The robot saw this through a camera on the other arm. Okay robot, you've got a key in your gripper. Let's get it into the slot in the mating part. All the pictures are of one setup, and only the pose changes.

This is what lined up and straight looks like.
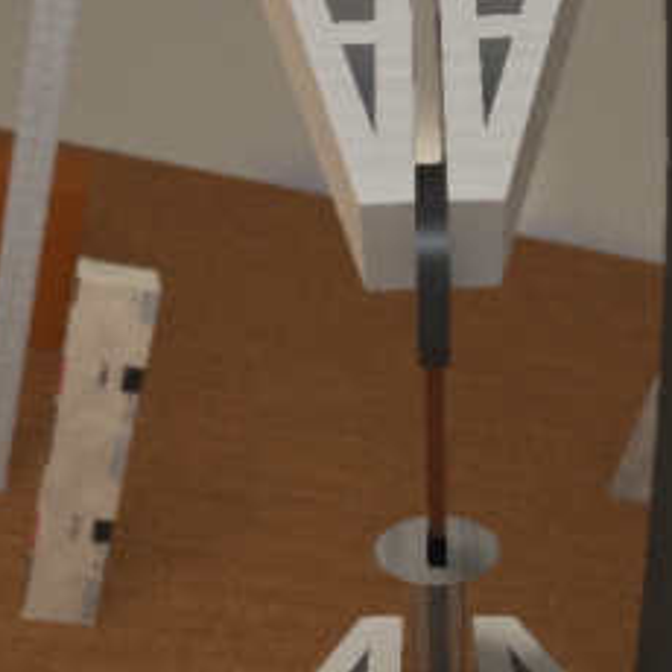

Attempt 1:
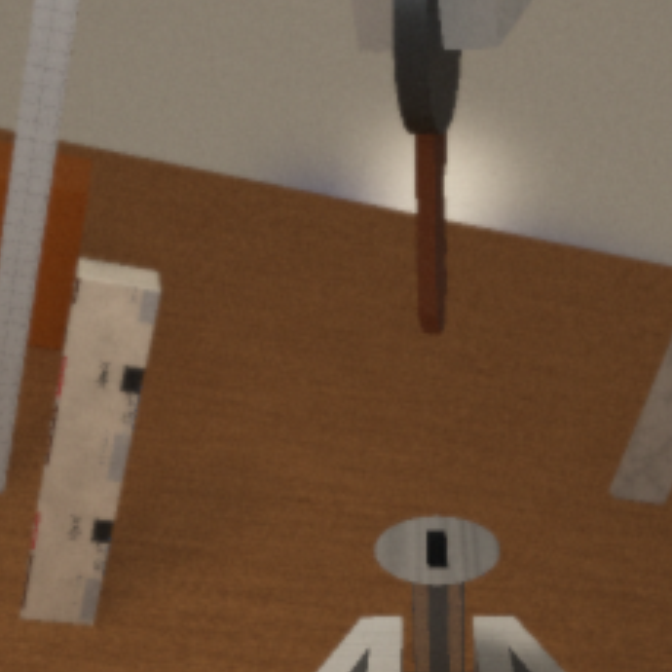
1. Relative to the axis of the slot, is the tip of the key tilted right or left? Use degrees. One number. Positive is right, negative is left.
-0.3
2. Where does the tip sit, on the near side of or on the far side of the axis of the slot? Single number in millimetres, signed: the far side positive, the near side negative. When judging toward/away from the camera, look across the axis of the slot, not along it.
4.2
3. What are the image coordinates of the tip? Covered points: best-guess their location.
(434, 330)

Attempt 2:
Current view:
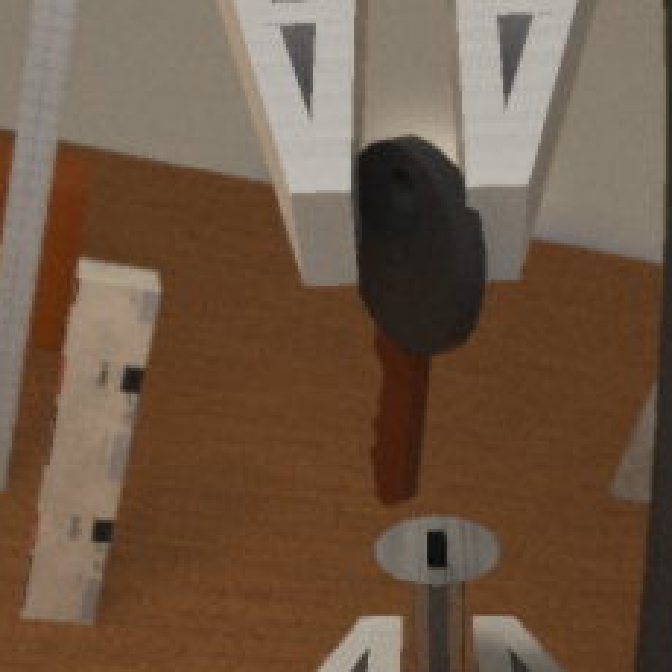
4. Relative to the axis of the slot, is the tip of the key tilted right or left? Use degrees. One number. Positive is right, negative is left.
-5.8
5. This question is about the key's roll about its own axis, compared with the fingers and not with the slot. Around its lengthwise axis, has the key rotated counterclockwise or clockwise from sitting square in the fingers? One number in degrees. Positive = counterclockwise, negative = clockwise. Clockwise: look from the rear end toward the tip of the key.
31.0
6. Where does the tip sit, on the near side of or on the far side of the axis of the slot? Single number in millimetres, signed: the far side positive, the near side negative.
0.0
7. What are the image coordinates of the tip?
(388, 498)

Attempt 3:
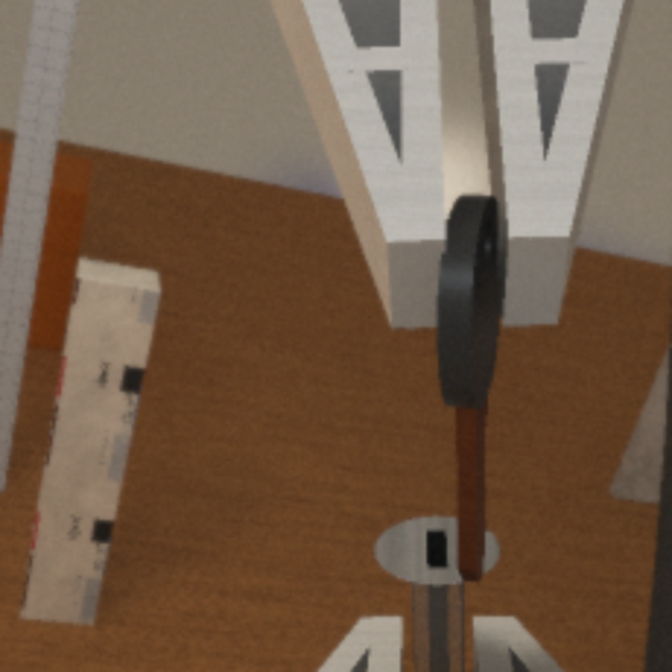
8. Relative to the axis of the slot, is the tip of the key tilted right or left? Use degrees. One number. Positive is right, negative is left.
0.0
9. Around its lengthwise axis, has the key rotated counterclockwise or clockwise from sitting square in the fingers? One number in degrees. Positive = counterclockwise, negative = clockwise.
-12.1
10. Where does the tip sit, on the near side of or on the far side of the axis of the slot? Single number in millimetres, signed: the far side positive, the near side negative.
-5.1
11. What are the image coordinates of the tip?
(472, 575)

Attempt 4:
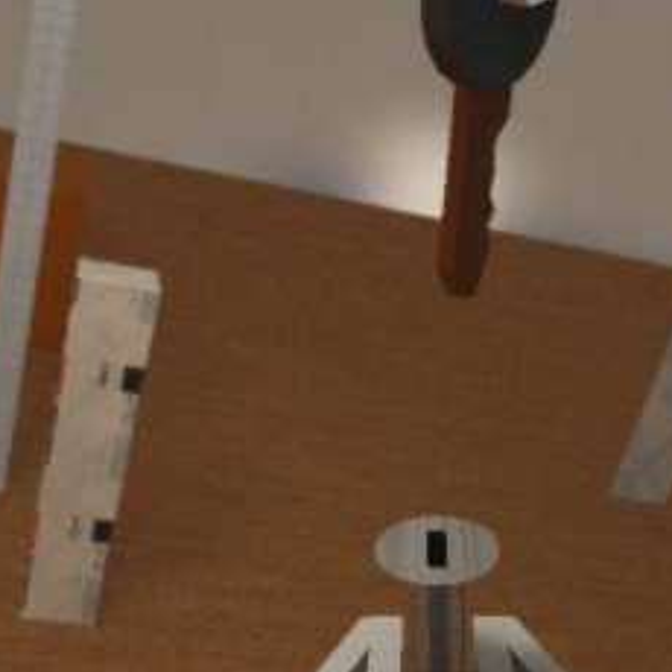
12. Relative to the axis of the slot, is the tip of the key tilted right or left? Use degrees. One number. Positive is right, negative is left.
-6.2
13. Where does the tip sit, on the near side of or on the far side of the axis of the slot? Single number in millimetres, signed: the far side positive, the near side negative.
2.8
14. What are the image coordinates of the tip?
(461, 294)

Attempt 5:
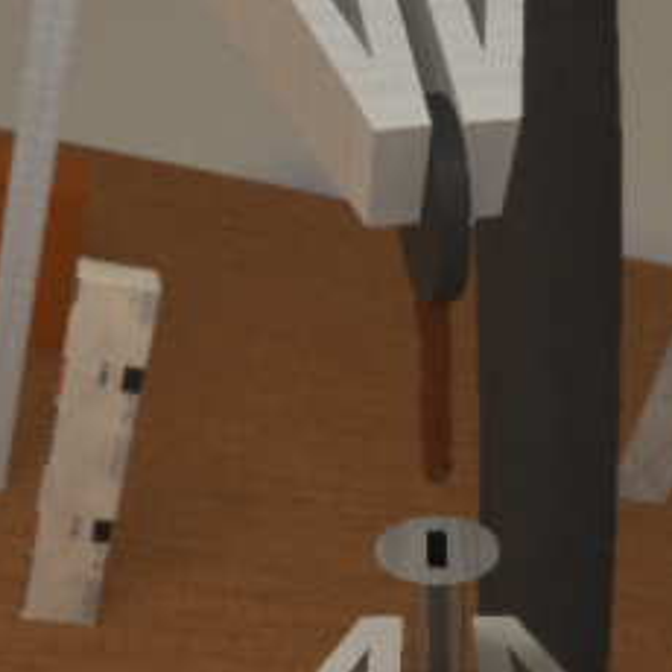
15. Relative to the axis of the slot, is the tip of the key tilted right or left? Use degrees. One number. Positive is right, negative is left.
0.0
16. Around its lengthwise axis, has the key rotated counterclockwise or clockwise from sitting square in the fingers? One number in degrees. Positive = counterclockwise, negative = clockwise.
0.0
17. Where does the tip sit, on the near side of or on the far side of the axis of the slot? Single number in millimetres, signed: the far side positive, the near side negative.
0.0
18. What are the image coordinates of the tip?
(435, 478)

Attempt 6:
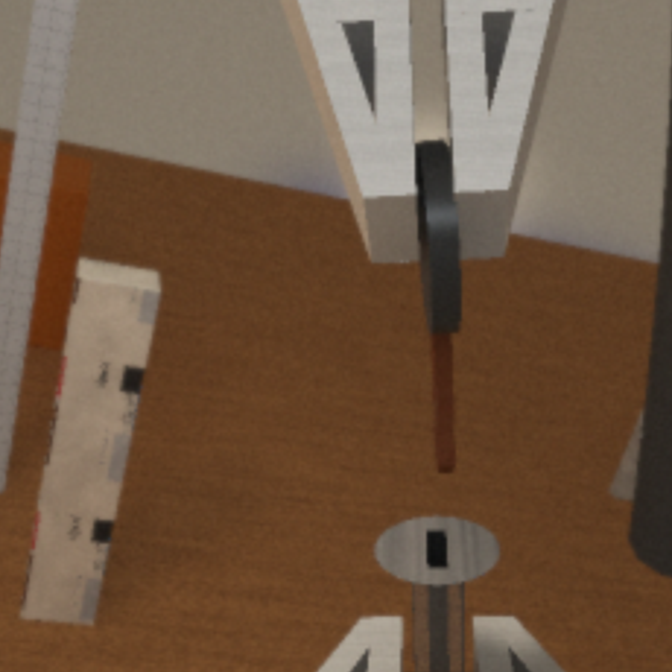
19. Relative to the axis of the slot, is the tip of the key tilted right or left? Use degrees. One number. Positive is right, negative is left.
1.0
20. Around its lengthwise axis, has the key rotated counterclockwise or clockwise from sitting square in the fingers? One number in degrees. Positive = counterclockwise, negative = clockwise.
3.9
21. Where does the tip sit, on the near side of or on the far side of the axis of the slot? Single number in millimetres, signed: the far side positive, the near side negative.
12.6
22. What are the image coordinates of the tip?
(445, 467)

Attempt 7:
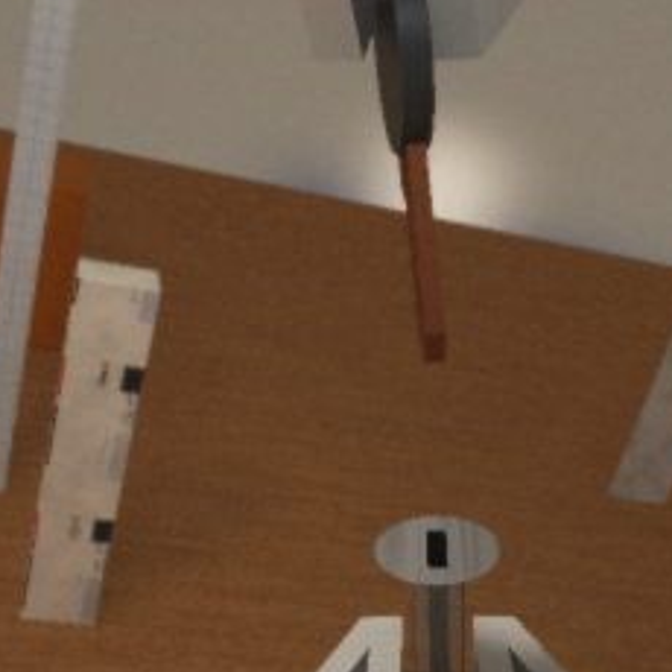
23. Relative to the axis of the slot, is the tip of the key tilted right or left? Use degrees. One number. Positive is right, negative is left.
4.9
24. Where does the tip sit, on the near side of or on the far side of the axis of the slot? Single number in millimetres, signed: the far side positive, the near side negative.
-1.2
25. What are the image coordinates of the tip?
(433, 361)
